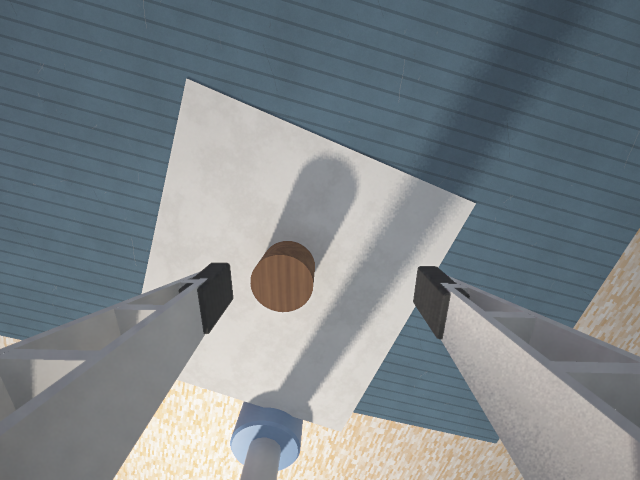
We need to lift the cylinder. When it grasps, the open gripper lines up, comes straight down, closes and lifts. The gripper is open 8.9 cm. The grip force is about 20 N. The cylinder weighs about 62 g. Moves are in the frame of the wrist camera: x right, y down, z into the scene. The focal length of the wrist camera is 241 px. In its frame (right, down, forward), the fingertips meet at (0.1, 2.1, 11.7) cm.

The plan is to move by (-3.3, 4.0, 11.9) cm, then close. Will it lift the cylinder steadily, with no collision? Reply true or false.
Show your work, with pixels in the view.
Open fingertips: (242, 301) and (333, 303)
Their height above the table: 2.6 cm
Way in: clear.
The fingers overlap it by 1.5 cm from their tips.
They meet a corner or a slope.
That's too steep for friction to hold.
Answer: false

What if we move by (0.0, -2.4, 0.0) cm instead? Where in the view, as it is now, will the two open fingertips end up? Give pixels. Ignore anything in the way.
(232, 233) and (414, 236)

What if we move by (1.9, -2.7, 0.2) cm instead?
(271, 226) and (451, 229)
